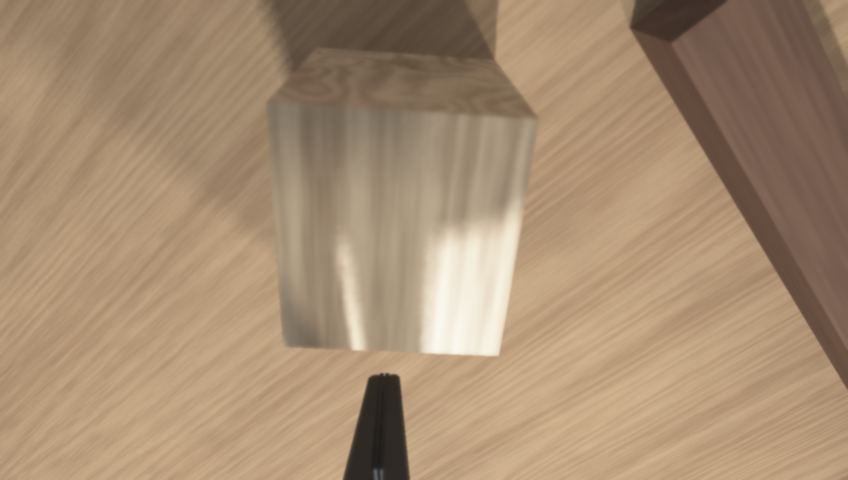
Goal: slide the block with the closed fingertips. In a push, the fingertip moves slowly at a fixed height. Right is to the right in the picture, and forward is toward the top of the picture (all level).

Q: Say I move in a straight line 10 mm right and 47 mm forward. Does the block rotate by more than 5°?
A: Yes

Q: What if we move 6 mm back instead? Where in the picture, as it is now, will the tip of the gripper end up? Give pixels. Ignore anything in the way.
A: [385, 400]
